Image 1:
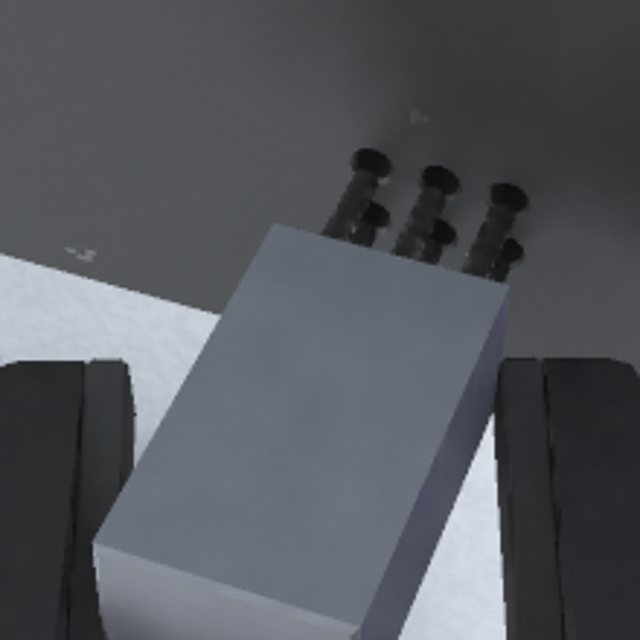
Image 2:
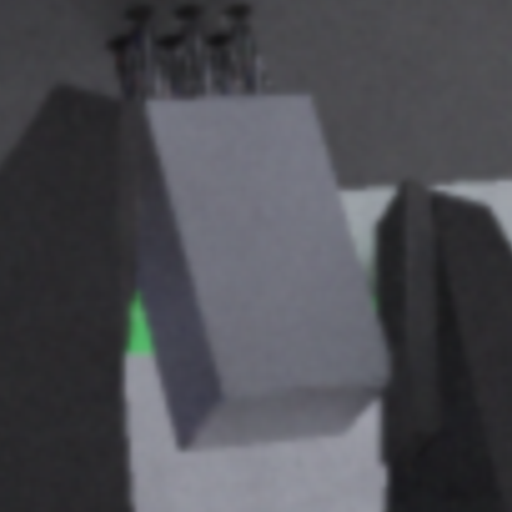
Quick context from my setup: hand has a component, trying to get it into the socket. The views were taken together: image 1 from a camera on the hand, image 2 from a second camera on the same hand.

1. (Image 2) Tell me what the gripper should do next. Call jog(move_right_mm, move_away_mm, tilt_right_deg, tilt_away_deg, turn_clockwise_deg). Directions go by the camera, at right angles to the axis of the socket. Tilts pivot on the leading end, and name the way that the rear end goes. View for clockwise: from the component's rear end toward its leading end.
jog(0.0, 0.0, 0, 0, 0)

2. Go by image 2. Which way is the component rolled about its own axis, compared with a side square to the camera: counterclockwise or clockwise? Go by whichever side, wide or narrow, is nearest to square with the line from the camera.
clockwise
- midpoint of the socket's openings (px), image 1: (437, 209)
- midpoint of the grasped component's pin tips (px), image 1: (431, 223)
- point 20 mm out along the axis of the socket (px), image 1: (293, 506)
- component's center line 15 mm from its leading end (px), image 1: (325, 439)
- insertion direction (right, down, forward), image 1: [0.36, -0.67, 0.65]
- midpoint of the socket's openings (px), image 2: (178, 29)
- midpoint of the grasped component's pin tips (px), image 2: (182, 42)
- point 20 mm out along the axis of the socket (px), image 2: (256, 299)
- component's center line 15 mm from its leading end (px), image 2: (238, 244)
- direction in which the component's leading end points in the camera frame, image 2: [-0.26, -0.85, 0.45]
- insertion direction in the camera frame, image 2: [-0.27, -0.85, 0.46]
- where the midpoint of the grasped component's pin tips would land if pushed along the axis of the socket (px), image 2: (178, 29)
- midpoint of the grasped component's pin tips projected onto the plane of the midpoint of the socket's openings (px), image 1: (438, 209)
